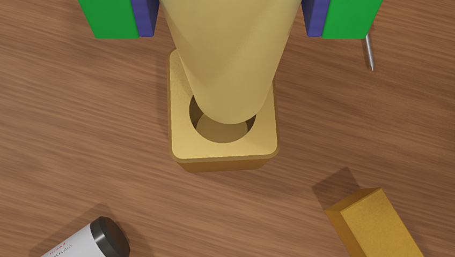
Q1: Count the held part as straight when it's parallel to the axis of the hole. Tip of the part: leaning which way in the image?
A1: Right
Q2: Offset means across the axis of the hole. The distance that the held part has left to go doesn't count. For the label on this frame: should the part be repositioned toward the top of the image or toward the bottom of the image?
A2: Bottom
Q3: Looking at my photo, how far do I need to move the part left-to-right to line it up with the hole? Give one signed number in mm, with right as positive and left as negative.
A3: -2 mm
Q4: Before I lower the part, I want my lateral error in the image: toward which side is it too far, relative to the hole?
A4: The right.
